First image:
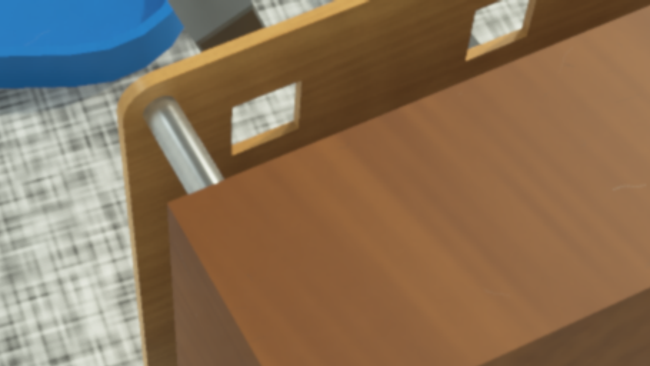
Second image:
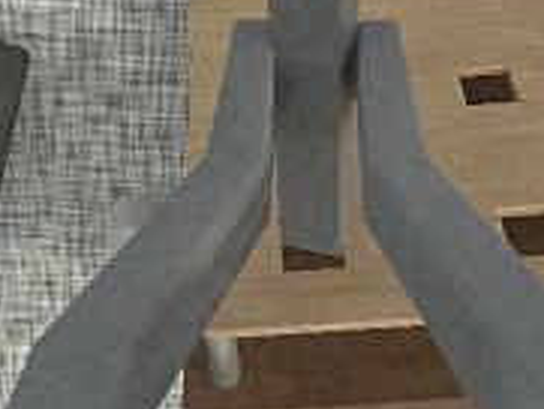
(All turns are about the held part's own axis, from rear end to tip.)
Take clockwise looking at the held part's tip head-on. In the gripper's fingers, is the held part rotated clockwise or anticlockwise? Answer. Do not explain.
Anticlockwise
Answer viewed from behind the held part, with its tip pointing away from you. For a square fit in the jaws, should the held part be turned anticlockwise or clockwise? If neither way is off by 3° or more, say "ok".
Anticlockwise
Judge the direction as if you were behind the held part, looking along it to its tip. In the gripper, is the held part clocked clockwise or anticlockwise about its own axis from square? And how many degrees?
16° clockwise
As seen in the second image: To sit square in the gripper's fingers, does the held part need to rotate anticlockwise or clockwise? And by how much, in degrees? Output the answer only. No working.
16° anticlockwise
